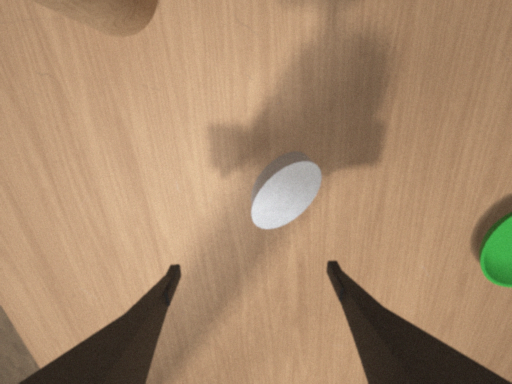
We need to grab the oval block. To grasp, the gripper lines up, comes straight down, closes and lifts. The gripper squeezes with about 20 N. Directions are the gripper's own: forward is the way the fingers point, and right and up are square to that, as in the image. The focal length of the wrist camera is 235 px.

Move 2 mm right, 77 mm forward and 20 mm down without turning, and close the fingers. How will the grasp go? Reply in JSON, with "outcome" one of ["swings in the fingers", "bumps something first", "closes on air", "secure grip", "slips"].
{"outcome": "closes on air"}
